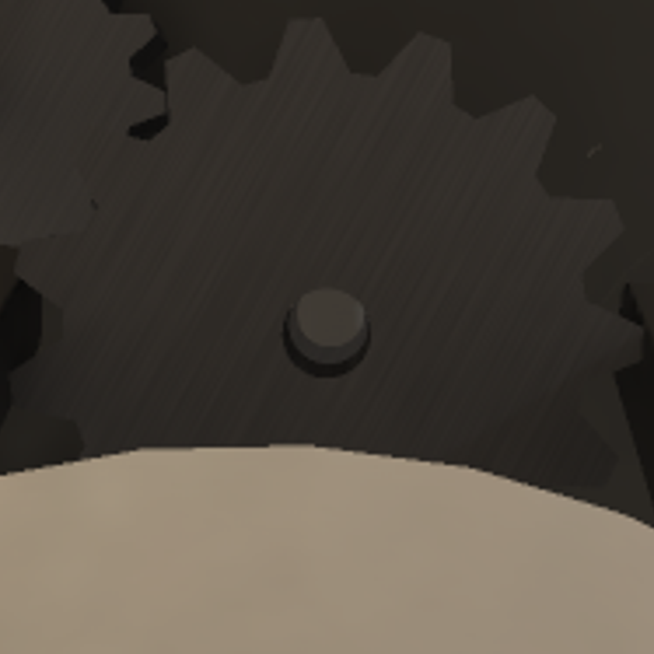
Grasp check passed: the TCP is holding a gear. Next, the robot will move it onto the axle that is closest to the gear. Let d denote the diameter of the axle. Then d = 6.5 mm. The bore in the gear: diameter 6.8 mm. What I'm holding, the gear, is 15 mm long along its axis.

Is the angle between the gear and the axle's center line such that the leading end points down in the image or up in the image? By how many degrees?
0°
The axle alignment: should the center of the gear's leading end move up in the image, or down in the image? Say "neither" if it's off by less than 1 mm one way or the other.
neither
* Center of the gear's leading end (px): [328, 323]
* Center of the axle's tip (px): [330, 313]
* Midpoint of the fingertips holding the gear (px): [331, 310]
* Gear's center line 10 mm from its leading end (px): [327, 330]
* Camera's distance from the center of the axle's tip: 16.1 cm
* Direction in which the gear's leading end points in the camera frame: [-0.03, 0.07, 1.00]
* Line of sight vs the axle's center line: 2°
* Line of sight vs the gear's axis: 3°
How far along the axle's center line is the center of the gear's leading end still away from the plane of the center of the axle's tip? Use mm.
Hard to tell when looking along the axis: about 15 to 33 mm. A side view would settle it.
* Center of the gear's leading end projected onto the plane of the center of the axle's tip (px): [330, 313]
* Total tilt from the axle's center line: 0°
